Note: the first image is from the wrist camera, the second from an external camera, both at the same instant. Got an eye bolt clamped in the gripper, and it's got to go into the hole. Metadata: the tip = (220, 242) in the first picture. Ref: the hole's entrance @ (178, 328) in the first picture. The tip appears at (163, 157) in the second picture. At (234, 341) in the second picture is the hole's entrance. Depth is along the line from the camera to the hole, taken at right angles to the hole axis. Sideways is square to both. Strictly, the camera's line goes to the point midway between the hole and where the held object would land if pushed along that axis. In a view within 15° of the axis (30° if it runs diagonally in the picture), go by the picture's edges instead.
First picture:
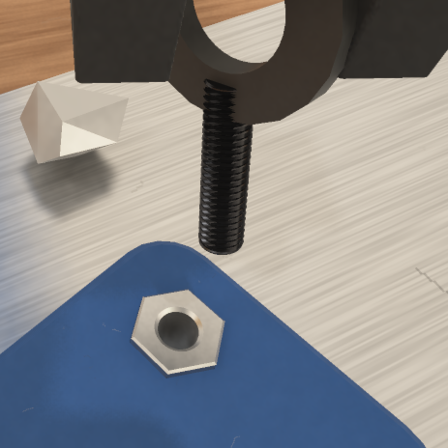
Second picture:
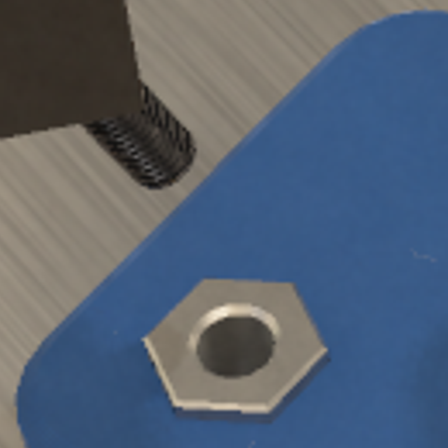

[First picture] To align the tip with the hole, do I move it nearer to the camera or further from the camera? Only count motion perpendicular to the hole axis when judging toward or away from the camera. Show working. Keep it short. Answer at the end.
The first picture: tip at (220, 242), hole at (178, 328)
The second picture: tip at (163, 157), hole at (234, 341)
Let g be the gap along the axis, d the offset away from the first picture's camera, and s the offset to the right in the first picture
s ≈ 1.0 mm
In the first picture it looks 12.9 mm out along the axis: 0.46 g + 0.89 d - 0.01 s = 12.9
In the second picture it looks -2.3 mm across the axis (right is positive): -0.9 d + 0.45 s = -2.3
Solving: g = 22.2 mm, d = 3.1 mm
Answer: Nearer
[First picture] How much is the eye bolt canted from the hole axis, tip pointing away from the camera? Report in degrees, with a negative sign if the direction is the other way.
-14
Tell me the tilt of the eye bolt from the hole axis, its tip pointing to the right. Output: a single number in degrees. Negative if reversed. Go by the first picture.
13
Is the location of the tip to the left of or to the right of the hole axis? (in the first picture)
Right
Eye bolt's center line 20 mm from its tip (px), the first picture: (228, 111)
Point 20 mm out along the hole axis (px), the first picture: (202, 265)
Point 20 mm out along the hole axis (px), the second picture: (201, 190)
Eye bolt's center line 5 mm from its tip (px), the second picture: (135, 128)
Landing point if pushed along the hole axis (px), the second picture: (202, 325)
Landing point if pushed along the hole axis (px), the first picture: (191, 315)
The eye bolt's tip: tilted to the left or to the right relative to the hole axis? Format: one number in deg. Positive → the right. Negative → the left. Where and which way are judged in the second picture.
18
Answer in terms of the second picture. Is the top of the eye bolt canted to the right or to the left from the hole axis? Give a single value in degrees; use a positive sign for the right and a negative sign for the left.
-18
